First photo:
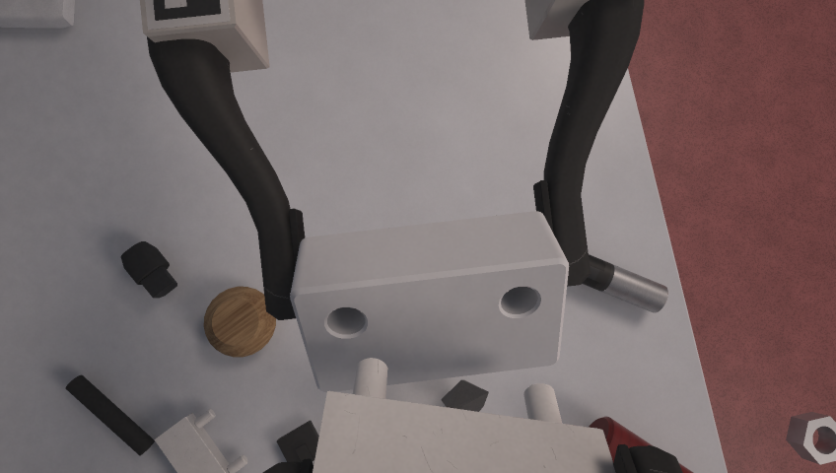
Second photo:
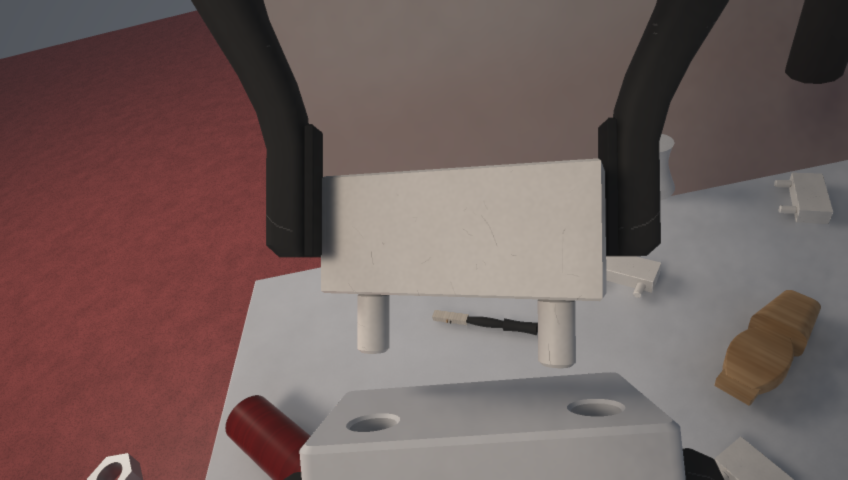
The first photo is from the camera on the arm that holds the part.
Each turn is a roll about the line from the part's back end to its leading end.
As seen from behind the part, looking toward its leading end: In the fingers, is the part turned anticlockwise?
no

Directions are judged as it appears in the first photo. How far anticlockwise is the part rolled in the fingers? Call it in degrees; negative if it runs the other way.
-17

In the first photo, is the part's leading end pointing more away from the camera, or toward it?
away
